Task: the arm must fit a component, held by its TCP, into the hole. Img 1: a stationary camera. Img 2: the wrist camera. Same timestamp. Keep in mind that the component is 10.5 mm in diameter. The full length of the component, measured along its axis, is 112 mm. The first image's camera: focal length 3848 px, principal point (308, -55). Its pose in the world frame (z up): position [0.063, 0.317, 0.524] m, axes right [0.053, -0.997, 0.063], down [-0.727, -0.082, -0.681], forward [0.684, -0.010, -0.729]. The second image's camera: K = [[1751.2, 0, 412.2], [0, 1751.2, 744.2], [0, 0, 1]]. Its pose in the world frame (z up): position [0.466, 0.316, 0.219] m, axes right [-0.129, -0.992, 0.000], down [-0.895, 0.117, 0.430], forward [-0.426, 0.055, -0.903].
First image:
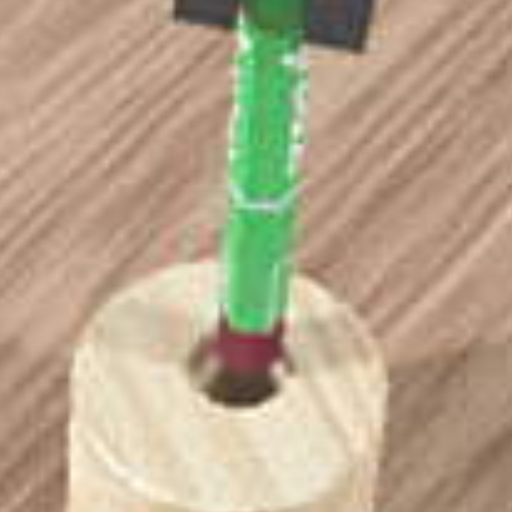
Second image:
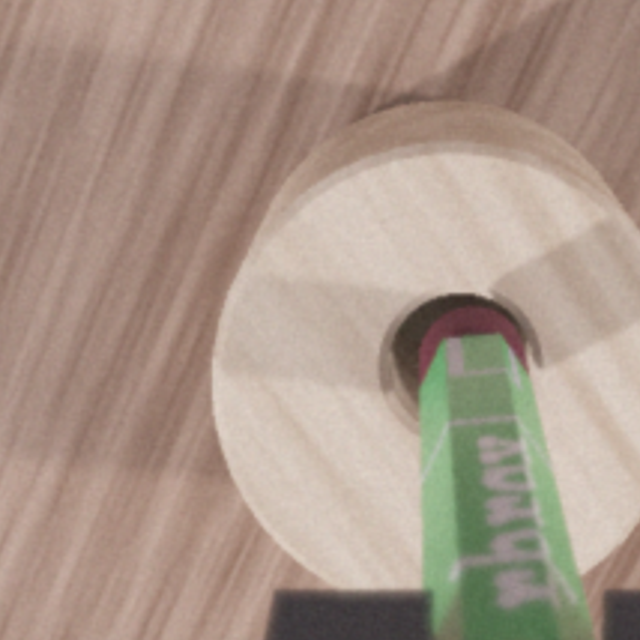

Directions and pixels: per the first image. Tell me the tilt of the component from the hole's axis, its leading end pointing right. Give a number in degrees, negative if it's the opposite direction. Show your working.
Leading end at (249, 351)
50 mm back along its center line: (266, 143)
If it were straight, that would be at (266, 144)
The difference has a component of 0.5 px left
At about 6.85 px/mm, that's 0.5 / 6.85 = 0.1 mm
Its tail end leans asin(0.1 / 50) = 0° that way
=> 0
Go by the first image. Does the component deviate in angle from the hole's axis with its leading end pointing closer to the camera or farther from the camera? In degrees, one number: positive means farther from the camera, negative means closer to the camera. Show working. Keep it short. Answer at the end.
Leading end at (249, 351)
50 mm back along its center line: (266, 143)
If it were straight, that would be at (266, 144)
The difference has a component of 0.5 px farther from the camera
At about 5.24 px/mm, that's 0.5 / 5.24 = 0.1 mm
Its tail end leans asin(0.1 / 50) = 0° that way
=> 0
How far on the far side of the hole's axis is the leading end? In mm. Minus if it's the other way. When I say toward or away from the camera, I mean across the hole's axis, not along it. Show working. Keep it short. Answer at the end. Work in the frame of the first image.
The first image: leading end at (249, 351), hole at (239, 367)
The second image: leading end at (471, 357), hole at (460, 367)
Let g be the gap along the axis, d the offset away from the first image's camera, and s the offset to the right in the first image
s ≈ 1.3 mm
In the first image it looks 2.6 mm out along the axis: 0.6 g + 0.8 d = 2.6
In the second image it looks -0.8 mm out along the axis: 0.23 g - 0.97 d - 0.01 s = -0.8
Solving: g = 2.5 mm, d = 1.4 mm
=> +1.4
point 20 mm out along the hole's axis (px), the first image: (246, 287)
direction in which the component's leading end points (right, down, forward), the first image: [-0.06, 0.68, 0.73]
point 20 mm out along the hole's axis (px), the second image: (465, 419)
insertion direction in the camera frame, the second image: [0.00, -0.43, 0.90]
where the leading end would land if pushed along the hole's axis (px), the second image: (471, 352)
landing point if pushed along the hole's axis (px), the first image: (248, 360)
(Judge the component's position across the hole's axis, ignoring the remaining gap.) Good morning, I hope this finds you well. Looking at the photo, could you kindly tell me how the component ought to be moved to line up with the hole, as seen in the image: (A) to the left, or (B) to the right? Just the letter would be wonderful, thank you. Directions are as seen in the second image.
A
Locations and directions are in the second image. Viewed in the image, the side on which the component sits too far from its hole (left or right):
Right
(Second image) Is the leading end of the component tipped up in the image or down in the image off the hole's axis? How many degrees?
0 degrees
